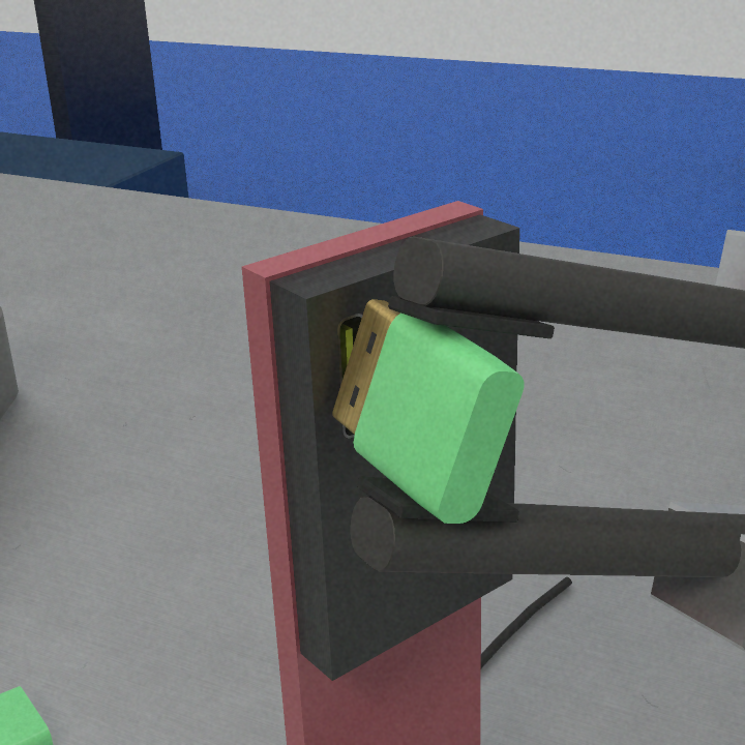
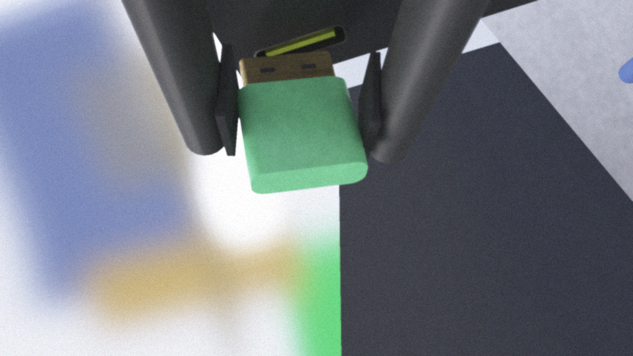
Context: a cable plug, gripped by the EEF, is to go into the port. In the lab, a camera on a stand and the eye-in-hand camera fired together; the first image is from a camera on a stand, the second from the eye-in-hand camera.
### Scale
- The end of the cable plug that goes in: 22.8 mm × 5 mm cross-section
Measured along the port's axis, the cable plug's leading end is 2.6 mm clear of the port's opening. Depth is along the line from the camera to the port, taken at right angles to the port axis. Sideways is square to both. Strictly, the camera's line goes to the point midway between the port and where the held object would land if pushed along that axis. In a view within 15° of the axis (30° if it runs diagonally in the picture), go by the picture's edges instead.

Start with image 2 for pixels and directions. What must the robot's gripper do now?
Tilt the cable plug's tail end 4° left and 5° toward the camera, pivoting on its tip. Turn it 21° counterclockwise, as seen from its tail end. Move the cable plug 4.3 mm right and 1.7 mm toward the camera. Then slide it straight in.
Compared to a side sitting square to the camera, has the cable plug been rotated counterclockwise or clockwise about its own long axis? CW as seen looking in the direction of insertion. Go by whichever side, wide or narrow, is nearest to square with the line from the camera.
clockwise
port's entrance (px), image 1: (353, 377)
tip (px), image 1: (359, 359)
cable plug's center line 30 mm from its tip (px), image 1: (461, 435)
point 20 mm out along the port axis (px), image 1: (427, 416)
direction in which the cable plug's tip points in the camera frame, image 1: [-0.54, -0.40, 0.74]
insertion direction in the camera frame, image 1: [-0.62, -0.33, 0.71]
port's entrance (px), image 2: (300, 46)
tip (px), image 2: (285, 60)
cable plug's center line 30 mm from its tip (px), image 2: (305, 160)
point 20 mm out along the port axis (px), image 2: (308, 105)
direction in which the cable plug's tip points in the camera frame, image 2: [-0.19, -0.85, 0.49]
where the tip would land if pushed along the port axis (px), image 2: (284, 53)
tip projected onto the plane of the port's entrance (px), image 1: (350, 355)
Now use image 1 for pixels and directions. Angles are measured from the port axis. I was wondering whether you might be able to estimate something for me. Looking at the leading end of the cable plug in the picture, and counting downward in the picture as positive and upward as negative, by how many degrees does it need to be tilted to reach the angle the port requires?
+6°
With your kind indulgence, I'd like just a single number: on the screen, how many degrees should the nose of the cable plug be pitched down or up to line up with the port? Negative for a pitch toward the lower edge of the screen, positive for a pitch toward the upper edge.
-6°
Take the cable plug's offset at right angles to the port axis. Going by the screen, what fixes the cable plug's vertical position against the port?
Bring it lower
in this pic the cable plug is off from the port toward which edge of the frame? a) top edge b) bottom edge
a
